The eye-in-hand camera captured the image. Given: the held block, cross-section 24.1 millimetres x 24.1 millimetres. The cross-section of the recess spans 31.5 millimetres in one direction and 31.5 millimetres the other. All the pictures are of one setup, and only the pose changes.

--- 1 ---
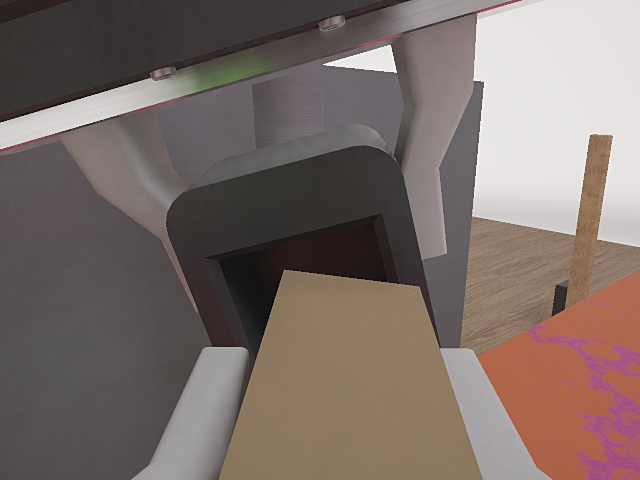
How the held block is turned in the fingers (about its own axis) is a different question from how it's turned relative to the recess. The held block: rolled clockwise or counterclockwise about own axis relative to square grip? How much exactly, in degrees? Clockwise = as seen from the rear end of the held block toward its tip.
Clockwise, 6°

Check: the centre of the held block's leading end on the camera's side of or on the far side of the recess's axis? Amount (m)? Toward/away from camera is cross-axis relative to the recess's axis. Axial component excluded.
0.000 m

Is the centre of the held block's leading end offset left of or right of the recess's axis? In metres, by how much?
Right, 0.005 m
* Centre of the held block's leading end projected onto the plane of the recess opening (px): [342, 315]
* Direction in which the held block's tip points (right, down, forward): [0.06, -0.32, 0.94]

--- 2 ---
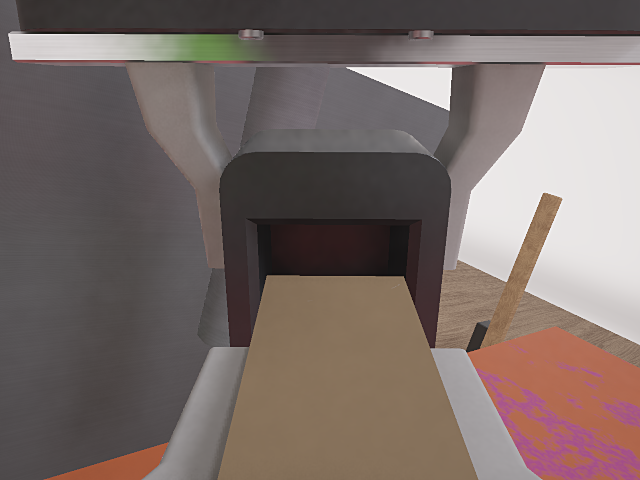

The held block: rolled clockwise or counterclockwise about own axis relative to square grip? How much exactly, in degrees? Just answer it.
0°

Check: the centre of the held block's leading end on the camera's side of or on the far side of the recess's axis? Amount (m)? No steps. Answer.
0.000 m

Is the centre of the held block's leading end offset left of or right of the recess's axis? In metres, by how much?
0.000 m
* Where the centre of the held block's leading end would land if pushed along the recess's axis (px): [332, 297]
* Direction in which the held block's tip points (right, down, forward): [0.01, -0.35, 0.94]

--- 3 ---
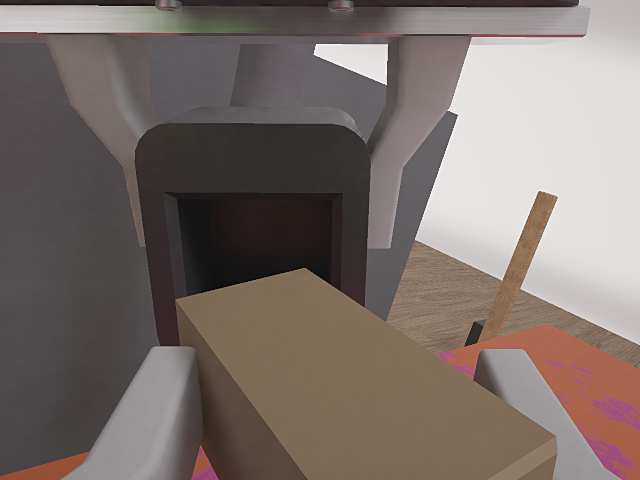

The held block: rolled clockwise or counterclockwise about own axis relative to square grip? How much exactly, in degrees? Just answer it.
0°

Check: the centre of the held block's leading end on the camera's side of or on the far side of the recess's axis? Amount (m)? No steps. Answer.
Far side, 0.005 m

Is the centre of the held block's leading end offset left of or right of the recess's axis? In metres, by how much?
Right, 0.001 m
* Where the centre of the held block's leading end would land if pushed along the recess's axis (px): [257, 298]
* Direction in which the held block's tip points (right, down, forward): [-0.53, -0.28, 0.80]

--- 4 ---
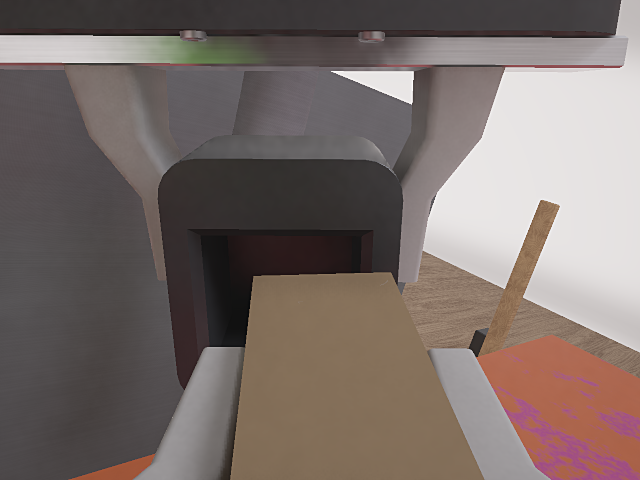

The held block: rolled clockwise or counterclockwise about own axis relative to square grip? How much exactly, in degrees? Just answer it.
0°

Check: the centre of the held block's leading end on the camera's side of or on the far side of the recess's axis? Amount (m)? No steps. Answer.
Camera's side, 0.001 m

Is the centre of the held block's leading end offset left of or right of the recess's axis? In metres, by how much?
Right, 0.008 m
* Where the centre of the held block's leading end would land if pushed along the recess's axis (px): [321, 309]
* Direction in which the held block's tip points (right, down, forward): [-0.07, -0.39, 0.92]

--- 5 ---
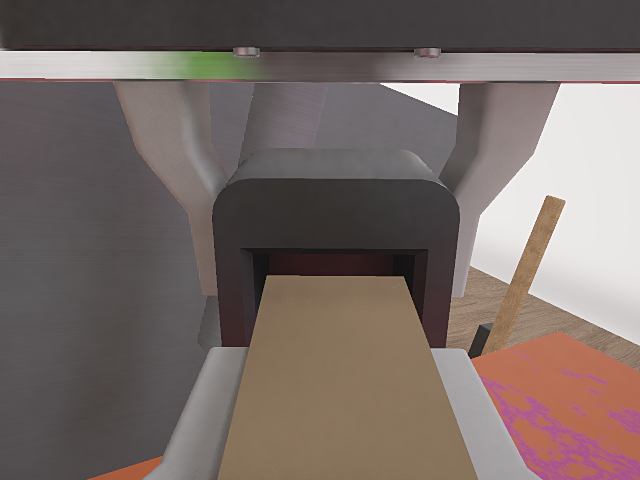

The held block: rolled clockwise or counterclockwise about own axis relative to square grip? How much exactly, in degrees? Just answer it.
0°

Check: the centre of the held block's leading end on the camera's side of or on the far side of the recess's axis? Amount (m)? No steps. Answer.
Camera's side, 0.003 m

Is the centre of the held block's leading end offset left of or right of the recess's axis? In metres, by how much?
0.000 m
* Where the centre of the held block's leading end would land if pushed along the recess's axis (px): [333, 316]
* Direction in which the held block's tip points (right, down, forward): [0.01, -0.35, 0.94]
